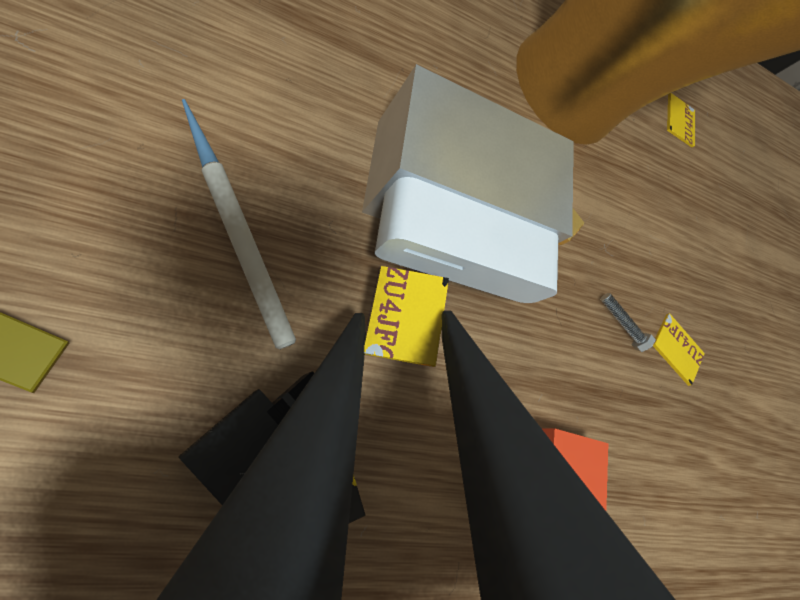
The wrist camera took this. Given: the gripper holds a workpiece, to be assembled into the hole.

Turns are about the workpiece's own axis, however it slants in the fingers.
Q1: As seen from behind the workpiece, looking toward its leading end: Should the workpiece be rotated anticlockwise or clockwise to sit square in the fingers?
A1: Anticlockwise
